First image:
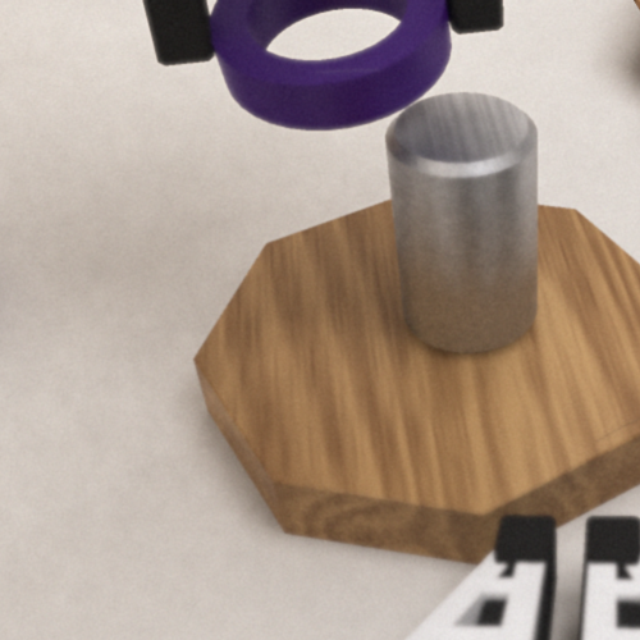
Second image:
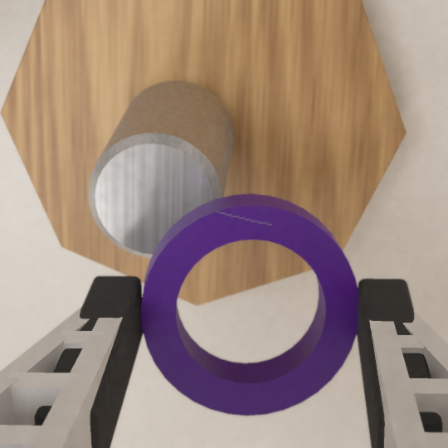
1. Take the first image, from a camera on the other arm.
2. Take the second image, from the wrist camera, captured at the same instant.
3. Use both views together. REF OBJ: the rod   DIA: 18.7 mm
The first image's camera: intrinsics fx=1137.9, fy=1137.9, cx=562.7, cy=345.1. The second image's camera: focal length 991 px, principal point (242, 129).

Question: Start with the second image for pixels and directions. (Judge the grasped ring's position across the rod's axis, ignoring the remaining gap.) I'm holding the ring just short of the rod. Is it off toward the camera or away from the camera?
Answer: It's off away from the camera.

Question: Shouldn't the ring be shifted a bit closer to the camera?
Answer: Yes

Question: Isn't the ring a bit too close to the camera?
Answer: No

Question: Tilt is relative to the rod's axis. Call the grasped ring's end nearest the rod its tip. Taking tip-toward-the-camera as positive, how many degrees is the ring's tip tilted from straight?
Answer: -10 degrees

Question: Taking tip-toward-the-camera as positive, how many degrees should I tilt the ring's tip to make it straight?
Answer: 10 degrees

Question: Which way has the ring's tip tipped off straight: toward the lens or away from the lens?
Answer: Away from the lens, by 10°.

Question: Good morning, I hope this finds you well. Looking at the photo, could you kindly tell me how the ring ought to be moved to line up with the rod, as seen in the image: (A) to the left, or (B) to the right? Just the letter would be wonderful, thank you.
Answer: A

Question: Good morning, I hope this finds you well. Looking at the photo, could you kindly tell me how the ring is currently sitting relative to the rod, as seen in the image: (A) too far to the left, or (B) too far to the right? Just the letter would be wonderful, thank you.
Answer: B

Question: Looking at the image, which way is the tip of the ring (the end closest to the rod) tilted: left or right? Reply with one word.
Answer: left
